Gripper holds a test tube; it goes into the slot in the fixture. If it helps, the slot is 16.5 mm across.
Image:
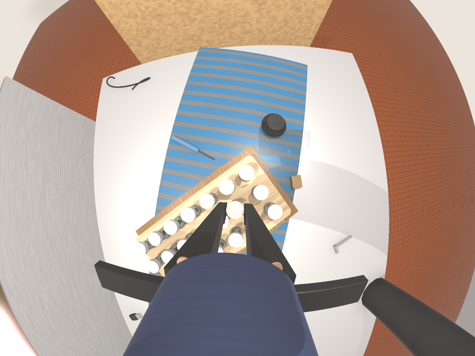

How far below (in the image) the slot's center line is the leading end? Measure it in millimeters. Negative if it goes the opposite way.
0.1
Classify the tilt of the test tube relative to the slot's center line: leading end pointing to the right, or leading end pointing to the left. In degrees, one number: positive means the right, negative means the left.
0
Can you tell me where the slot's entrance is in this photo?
[240, 204]
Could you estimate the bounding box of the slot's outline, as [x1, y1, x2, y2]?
[234, 198, 246, 210]
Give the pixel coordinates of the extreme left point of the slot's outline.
[234, 204]
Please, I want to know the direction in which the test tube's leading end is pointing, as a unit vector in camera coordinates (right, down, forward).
[0.00, 0.06, 1.00]
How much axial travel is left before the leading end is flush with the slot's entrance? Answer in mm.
Unclear from nearly end-on: roughly 0 to 22 mm. A side view would help.
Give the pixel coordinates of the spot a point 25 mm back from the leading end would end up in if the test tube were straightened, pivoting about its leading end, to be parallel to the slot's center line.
[235, 206]
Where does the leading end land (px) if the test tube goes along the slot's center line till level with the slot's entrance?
[235, 204]
